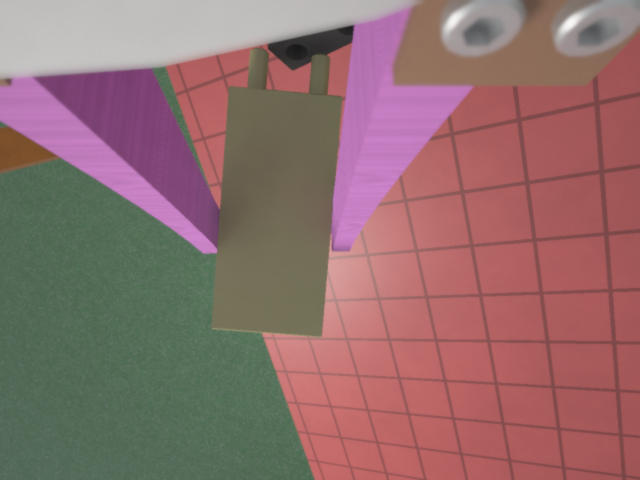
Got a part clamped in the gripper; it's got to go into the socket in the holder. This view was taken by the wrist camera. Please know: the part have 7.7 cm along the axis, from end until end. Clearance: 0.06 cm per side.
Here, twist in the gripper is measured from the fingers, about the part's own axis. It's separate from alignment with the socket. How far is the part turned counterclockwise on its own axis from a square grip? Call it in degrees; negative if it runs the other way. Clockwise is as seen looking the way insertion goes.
1

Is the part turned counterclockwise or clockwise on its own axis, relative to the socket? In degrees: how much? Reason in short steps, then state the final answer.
Across its leading end, its midline runs from [250, 49] to [330, 57]
Matched to the socket, that would run from [260, 59] to [323, 47]
So it's rolled about 35° clockwise
=> Clockwise, 35°

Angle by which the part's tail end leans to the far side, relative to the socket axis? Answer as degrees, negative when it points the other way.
19

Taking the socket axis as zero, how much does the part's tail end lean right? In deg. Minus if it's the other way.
-6

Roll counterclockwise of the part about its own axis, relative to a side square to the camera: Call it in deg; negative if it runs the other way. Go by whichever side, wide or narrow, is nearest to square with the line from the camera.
5

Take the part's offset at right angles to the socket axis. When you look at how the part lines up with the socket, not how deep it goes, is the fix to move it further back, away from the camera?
No

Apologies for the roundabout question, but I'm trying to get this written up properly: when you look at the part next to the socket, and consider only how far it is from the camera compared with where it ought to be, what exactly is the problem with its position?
It's too far from the camera

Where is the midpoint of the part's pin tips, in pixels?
[290, 53]

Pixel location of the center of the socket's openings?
[321, 39]

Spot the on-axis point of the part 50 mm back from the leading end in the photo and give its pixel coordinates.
[276, 233]

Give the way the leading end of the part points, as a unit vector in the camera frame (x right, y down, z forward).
[0.08, -1.00, -0.05]

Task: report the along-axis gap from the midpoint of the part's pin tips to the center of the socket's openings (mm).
1.7 mm

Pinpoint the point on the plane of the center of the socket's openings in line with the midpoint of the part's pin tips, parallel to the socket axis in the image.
[290, 48]

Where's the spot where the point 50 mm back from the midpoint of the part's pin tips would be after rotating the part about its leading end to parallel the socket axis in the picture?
[290, 225]
